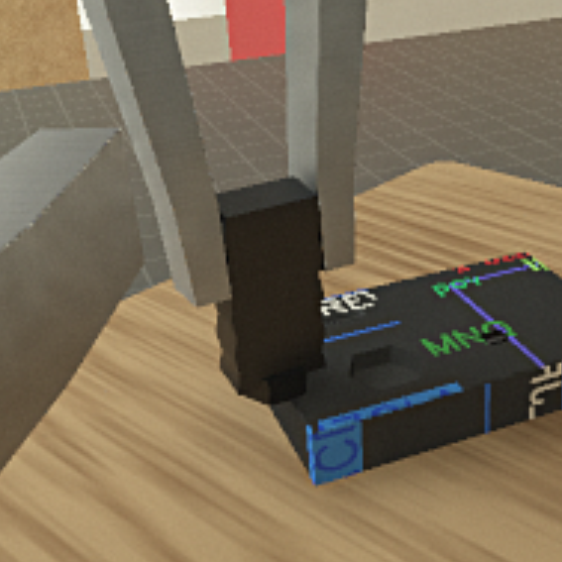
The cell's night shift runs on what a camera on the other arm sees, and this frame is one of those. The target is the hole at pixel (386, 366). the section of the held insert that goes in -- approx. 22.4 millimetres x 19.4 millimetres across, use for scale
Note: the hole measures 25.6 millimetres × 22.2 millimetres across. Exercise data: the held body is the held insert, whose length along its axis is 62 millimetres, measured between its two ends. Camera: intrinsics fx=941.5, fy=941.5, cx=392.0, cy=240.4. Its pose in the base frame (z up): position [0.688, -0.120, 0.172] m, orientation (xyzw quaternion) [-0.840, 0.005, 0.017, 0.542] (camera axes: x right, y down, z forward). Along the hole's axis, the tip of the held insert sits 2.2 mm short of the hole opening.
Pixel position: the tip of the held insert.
[274, 383]

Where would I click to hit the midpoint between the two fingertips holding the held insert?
[266, 275]

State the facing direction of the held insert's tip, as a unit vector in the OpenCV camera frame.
[-0.01, 0.87, 0.49]

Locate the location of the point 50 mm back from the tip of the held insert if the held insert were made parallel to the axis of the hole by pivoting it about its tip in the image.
[258, 228]

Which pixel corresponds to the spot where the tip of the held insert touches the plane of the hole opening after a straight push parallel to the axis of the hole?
[274, 390]

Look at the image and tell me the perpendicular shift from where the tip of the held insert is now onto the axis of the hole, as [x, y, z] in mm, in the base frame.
[32.8, 11.6, 0.0]

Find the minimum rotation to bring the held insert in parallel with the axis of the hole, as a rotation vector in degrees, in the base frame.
[-5, -2, 0]

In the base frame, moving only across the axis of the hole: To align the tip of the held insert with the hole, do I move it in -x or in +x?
+x

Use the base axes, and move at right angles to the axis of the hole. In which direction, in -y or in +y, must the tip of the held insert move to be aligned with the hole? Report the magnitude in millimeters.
+y, 11.6 mm

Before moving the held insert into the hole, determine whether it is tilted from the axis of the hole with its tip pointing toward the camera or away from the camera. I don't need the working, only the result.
Away

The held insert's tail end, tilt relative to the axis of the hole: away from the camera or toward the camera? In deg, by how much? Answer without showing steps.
Toward, 5°

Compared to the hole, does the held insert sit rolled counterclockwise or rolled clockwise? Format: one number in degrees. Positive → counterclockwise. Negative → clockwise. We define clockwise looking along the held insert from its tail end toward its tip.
6

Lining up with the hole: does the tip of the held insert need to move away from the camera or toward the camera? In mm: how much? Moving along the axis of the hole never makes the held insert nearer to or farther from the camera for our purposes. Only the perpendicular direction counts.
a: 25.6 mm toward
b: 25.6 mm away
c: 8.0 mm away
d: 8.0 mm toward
c

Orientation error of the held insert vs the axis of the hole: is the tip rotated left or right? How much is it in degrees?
Left, 2°

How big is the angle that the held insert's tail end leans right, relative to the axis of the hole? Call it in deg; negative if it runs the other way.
2
